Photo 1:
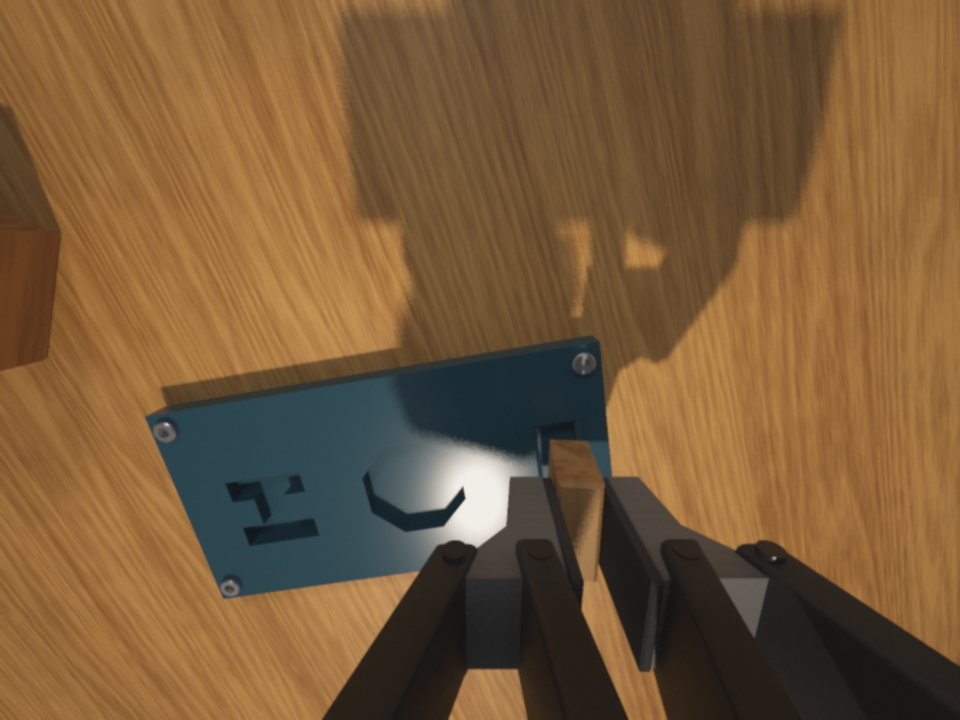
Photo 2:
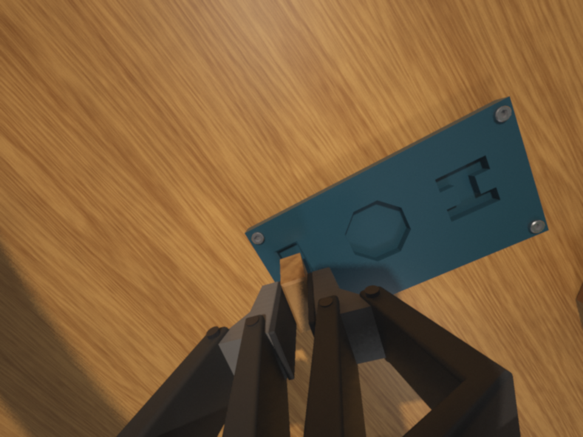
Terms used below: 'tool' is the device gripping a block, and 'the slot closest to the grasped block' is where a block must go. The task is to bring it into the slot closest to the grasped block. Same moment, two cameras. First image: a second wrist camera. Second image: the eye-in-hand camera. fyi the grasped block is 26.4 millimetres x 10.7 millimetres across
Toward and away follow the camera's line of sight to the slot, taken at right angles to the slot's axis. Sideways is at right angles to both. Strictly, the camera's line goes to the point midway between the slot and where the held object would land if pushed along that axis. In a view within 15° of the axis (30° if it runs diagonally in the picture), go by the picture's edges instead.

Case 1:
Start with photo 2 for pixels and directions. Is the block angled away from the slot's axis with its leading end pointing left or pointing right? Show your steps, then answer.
Leading end at (297, 276)
20 mm back along its center line: (301, 300)
If it were straight, that would be at (296, 299)
The difference has a component of 4.9 px right
At about 2.25 px/mm, that's 4.9 / 2.25 = 2.2 mm
Its rear end leans asin(2.2 / 20) = 6° that way, so its leading end points left
Answer: left
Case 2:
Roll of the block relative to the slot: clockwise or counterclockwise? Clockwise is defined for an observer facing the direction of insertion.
clockwise
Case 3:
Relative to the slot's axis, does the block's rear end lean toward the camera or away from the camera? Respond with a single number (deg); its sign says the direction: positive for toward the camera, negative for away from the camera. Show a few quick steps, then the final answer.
Leading end at (297, 276)
20 mm back along its center line: (301, 300)
If it were straight, that would be at (296, 299)
The difference has a component of 0.5 px away from the camera
At about 1.95 px/mm, that's 0.5 / 1.95 = 0.3 mm
Its rear end leans asin(0.3 / 20) = 1° that way, so its leading end points toward the camera
Answer: -1
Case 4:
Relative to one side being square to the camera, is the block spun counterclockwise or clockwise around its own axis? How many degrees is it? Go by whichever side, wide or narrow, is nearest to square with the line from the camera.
counterclockwise, 10°
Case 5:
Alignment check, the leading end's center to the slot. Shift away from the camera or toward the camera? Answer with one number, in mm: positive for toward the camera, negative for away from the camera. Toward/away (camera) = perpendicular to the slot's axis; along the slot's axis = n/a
0.2
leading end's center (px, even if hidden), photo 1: (565, 480)
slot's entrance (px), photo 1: (560, 466)
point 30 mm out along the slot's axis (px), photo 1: (584, 531)
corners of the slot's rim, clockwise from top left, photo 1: (535, 429), (575, 423), (584, 501), (547, 506)
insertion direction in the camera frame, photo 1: [0.00, -0.27, 0.96]
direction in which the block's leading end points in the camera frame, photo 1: [0.10, -0.22, 0.97]
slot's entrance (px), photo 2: (298, 268)
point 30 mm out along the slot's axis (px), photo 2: (296, 301)
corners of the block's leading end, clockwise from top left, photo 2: (282, 259), (298, 254), (312, 293), (297, 298)
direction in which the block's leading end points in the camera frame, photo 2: [-0.06, -0.29, 0.96]
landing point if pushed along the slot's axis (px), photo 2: (298, 269)
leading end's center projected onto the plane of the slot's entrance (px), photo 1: (560, 465)
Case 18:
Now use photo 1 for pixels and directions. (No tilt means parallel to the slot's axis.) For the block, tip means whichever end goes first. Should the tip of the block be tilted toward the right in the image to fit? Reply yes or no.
no
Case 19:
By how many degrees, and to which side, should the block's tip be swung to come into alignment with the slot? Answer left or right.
4 degrees, left
